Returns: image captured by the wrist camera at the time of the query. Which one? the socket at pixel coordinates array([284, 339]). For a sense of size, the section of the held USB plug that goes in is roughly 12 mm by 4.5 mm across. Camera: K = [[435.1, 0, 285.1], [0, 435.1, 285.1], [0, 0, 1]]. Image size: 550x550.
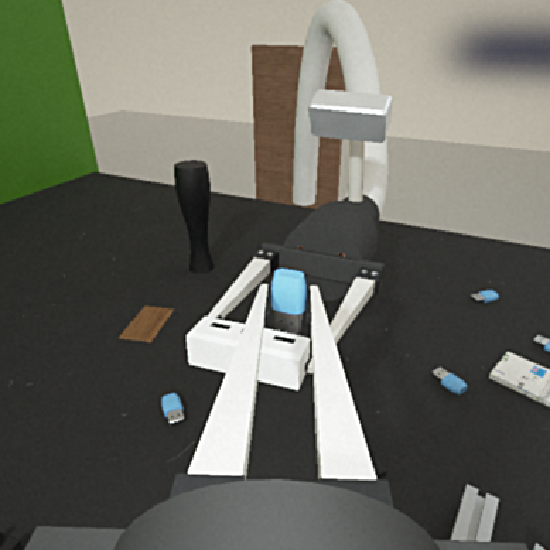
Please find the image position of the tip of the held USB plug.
(287, 329)
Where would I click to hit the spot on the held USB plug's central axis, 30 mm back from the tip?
(289, 274)
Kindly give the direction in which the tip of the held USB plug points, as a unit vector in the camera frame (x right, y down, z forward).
[-0.02, 0.88, 0.47]
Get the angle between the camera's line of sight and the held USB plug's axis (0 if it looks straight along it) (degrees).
56 degrees
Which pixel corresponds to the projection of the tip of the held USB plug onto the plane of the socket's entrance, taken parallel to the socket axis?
(287, 363)
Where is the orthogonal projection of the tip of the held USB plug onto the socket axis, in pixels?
(284, 307)
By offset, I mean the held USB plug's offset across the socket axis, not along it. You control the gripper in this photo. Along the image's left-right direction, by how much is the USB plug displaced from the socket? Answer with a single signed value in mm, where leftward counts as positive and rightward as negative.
-2 mm
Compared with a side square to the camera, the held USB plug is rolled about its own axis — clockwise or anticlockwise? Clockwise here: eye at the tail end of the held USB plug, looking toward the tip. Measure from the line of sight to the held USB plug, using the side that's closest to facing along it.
clockwise
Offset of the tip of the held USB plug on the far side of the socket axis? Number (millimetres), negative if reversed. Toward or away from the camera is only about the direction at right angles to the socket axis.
-21
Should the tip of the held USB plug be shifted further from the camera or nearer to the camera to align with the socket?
further
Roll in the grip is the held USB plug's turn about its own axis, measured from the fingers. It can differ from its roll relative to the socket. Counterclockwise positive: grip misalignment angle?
-19°
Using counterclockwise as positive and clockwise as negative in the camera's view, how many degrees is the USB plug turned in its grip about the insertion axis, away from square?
-19°
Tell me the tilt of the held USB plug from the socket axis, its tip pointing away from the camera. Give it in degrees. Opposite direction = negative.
0
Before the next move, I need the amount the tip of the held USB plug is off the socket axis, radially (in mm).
21 mm
